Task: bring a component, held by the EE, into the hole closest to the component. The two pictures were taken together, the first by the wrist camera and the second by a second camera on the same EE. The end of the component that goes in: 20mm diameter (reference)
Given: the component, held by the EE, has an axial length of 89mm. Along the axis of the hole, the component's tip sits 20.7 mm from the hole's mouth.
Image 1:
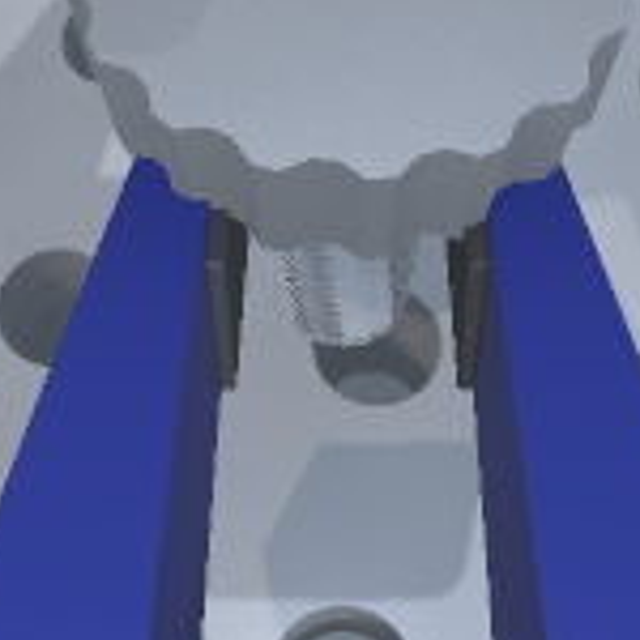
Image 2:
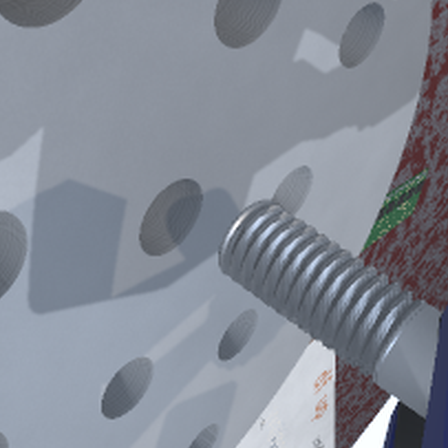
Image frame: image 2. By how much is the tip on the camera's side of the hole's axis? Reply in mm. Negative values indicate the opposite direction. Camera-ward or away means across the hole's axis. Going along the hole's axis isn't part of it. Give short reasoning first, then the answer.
Image 2: tip at [247, 236], hole at [171, 218]
Image 1: tip at [340, 283], hole at [377, 343]
Let g be the gap along the axis, d the offset away from image 2's camera, and s the offset downward in image 2
s ≈ -6.2 mm
In image 2 it looks 16.3 mm out along the axis: 0.82 g + 0.57 d + 0.01 s = 16.3
In image 1 it looks 8.4 mm out along the axis: 0.31 g + 0.83 d - 0.47 s = 8.4
Solving: g = 20.7 mm, d = -1.1 mm
Final answer: 1.1

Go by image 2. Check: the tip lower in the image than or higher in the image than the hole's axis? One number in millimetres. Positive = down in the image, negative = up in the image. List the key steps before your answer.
Tip at [247, 236], hole at [171, 218]
Gap along the axis ≈ 20.7 mm
Pushed straight in, it lands at [184, 194]
Its miss has a component of 26.4 px up in the image
Scale that way ≈ 4.28 px/mm
Offset = 26.4 / 4.28 = 6.2 mm
Final answer: -6.2

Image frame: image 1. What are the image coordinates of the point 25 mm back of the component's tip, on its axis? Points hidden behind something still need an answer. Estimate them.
[342, 215]

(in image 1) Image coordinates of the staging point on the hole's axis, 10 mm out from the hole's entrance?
[378, 323]

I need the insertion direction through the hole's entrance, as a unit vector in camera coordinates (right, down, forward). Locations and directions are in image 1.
[0.00, 0.52, 0.86]

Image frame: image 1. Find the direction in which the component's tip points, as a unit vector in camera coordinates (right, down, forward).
[-0.02, 0.50, 0.86]

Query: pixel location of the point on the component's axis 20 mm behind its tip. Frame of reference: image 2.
[315, 283]

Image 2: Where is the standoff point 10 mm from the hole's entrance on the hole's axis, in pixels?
[200, 238]

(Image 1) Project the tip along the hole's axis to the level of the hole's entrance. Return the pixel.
[341, 328]
